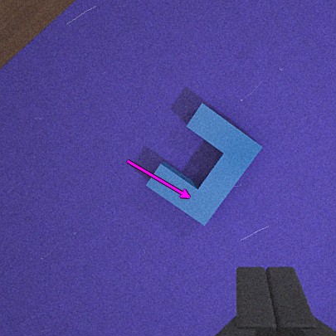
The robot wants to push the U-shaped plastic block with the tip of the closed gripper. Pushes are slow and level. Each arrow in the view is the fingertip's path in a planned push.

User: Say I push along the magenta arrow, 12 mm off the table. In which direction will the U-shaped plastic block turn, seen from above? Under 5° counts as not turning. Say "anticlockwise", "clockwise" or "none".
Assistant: anticlockwise
